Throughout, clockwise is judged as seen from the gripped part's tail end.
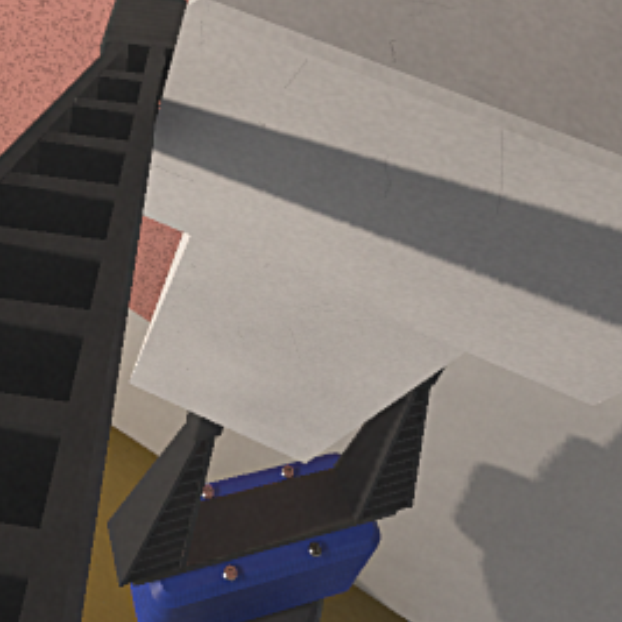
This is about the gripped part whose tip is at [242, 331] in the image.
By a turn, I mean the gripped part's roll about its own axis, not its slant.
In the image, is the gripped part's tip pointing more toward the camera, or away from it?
Away

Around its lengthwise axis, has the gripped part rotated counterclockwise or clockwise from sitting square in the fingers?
Clockwise

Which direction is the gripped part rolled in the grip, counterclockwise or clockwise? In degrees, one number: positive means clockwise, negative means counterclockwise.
+14
